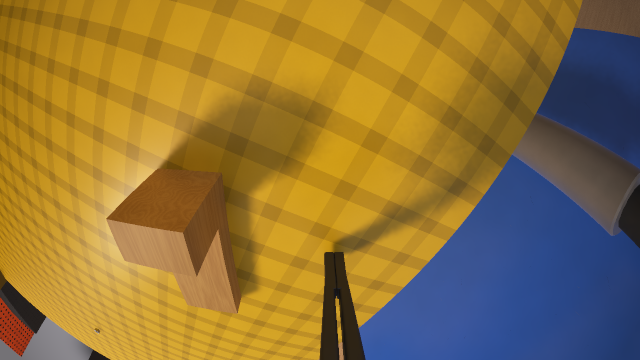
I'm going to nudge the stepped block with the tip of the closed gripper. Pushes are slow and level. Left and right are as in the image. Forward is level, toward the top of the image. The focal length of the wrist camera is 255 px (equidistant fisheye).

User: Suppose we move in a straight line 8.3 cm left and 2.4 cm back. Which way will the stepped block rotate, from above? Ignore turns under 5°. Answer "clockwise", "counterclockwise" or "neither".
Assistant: clockwise
